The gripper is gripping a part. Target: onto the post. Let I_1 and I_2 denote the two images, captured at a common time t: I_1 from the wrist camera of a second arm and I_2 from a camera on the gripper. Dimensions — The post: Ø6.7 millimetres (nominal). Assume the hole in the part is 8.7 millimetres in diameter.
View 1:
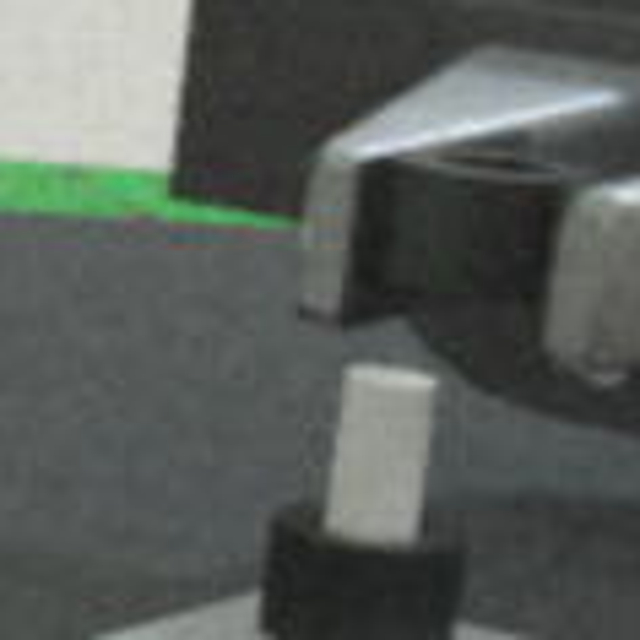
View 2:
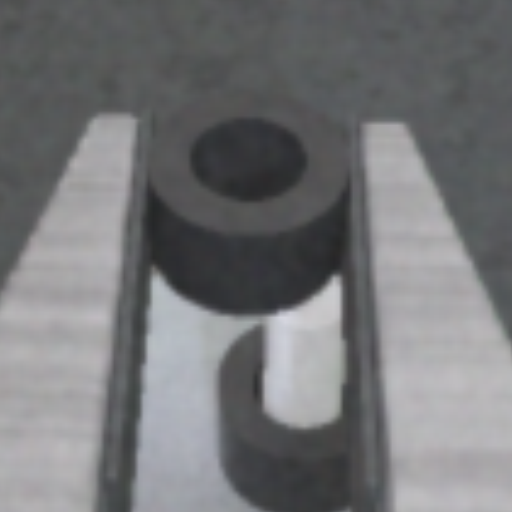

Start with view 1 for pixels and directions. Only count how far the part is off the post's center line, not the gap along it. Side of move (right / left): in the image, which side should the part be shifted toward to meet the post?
Left

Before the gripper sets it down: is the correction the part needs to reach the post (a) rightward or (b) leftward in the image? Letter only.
b
